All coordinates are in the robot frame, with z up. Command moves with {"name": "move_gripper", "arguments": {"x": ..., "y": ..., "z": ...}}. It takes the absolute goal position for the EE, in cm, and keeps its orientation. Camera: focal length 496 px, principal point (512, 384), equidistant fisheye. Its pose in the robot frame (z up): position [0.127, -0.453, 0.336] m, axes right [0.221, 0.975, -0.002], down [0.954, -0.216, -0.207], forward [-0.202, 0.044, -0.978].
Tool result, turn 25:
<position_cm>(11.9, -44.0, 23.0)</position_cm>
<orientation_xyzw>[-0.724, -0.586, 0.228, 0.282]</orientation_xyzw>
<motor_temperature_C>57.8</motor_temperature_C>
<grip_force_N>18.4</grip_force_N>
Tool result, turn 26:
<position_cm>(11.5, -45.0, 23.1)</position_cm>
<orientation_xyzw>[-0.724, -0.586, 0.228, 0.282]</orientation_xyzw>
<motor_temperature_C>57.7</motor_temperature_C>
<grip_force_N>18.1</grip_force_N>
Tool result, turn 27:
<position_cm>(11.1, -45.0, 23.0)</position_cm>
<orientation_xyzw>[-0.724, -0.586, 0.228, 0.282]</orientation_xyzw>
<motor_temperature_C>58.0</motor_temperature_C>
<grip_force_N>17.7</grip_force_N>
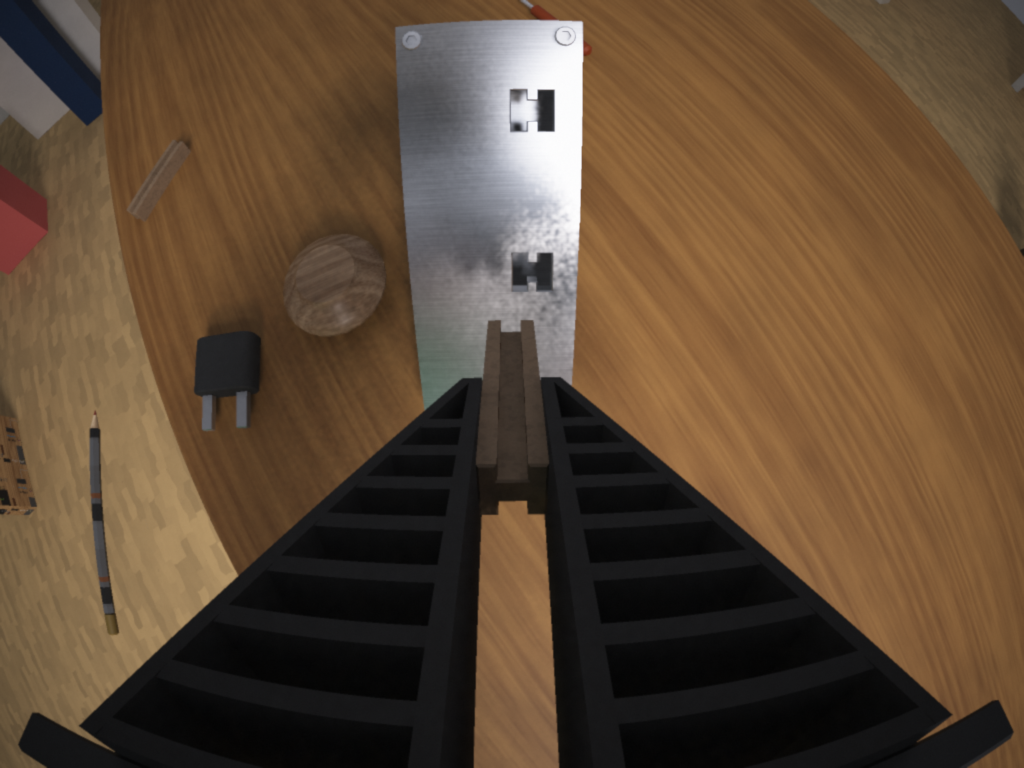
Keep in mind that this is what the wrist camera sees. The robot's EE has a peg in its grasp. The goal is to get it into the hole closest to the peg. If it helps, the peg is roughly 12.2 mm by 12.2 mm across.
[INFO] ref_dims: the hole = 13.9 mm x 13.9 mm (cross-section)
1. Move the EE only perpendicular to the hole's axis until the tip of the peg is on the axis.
{"name": "move_gripper", "arguments": {"x": 10.9, "y": -44.2, "z": 23.4}}

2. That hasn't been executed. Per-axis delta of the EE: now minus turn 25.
(-0.8, -1.0, 0.0)

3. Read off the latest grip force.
17.7 N
